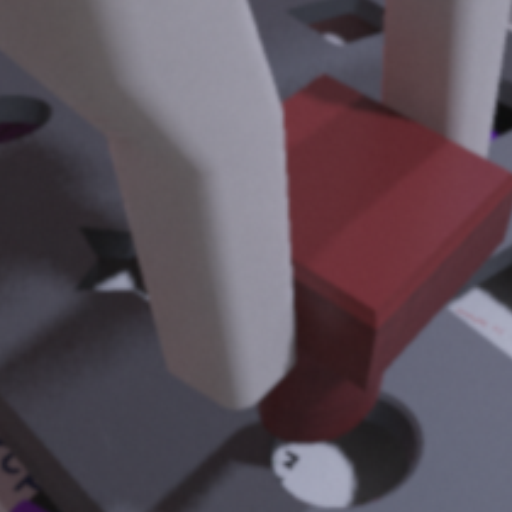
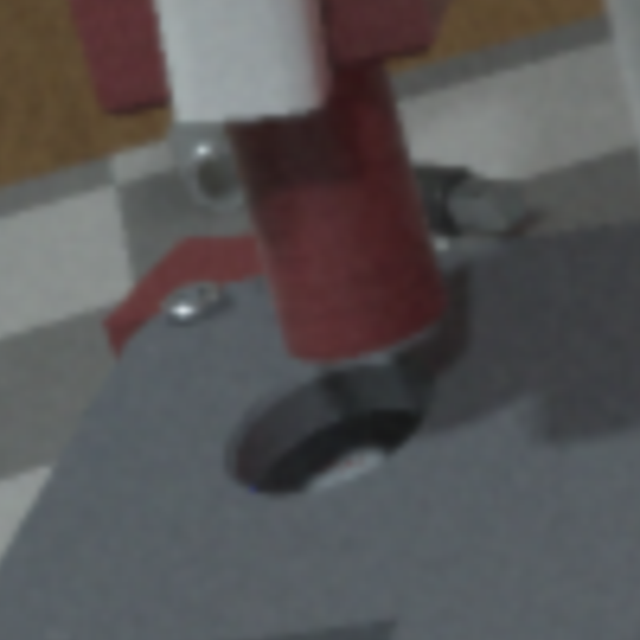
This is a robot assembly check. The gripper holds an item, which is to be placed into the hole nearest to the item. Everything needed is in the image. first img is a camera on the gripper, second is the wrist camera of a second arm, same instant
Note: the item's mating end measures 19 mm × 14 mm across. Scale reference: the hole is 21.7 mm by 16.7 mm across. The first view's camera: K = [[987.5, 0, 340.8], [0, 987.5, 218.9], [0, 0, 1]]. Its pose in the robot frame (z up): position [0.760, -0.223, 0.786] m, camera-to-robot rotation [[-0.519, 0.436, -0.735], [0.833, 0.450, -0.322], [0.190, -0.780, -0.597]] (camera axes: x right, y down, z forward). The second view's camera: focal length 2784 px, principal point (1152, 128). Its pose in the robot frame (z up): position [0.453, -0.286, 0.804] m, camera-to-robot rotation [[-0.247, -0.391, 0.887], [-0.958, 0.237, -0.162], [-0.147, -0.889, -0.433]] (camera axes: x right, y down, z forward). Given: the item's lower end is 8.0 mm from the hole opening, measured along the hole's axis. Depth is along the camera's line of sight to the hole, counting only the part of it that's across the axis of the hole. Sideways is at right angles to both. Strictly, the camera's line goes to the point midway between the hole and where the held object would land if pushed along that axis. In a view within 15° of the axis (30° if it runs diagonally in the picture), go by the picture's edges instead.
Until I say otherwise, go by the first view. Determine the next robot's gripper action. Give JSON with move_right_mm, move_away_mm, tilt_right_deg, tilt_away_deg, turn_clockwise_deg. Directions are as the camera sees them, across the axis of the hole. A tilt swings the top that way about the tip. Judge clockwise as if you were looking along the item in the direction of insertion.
{"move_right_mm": 5.3, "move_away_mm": -0.8, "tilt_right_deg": 4, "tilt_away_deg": 9, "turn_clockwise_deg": 9}
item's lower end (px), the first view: (321, 386)
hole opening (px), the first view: (347, 443)
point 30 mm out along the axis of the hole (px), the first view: (399, 272)
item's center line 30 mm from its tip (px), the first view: (341, 221)
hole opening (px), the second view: (331, 420)
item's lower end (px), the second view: (367, 321)
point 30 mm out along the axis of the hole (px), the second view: (232, 115)
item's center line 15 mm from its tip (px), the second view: (323, 159)
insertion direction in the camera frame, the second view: [0.15, 0.89, 0.43]
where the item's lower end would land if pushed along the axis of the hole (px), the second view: (391, 399)
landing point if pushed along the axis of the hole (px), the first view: (310, 427)
